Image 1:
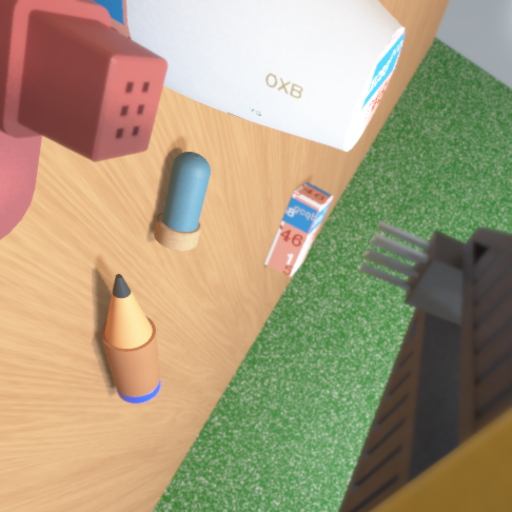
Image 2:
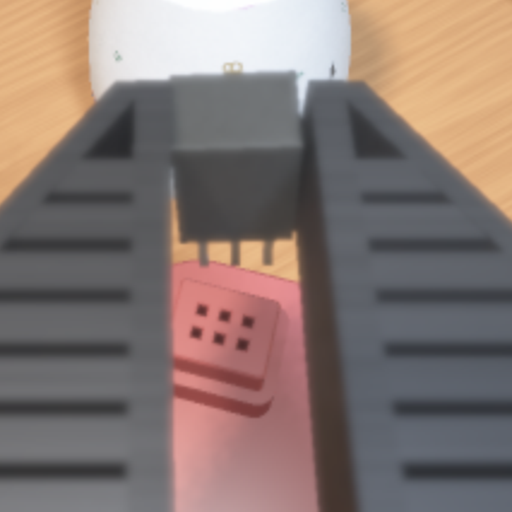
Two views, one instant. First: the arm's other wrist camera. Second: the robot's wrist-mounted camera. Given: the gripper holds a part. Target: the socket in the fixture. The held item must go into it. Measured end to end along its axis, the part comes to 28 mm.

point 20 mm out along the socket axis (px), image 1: (263, 181)
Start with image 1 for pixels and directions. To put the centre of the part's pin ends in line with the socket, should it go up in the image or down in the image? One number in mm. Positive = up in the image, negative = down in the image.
+1
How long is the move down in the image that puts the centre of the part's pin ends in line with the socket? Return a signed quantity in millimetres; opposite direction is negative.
-1
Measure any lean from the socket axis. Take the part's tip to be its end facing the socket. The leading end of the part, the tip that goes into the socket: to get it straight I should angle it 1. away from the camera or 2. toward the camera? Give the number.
1
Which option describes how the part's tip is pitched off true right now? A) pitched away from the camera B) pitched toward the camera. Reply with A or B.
B
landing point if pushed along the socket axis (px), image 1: (131, 118)
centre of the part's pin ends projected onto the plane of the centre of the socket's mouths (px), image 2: (229, 329)
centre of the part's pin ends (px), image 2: (235, 247)
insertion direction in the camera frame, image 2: [0.05, 0.42, 0.91]
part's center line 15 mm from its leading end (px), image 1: (448, 279)
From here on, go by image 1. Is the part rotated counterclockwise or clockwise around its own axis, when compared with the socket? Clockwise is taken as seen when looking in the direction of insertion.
counterclockwise
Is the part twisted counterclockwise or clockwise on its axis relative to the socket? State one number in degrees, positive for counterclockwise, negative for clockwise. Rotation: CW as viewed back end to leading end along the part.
+15
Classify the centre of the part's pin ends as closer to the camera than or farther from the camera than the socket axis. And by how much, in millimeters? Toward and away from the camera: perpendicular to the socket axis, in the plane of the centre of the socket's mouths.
0 mm
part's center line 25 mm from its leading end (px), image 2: (234, 125)
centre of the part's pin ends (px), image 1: (369, 246)
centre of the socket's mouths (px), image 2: (222, 327)
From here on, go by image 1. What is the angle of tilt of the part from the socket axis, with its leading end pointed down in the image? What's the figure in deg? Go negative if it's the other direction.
+6
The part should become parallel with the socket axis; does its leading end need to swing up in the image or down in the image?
up
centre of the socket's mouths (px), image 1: (133, 110)
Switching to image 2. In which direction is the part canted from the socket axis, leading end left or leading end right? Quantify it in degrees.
right, 1°
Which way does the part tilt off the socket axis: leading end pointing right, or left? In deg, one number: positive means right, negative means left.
+1
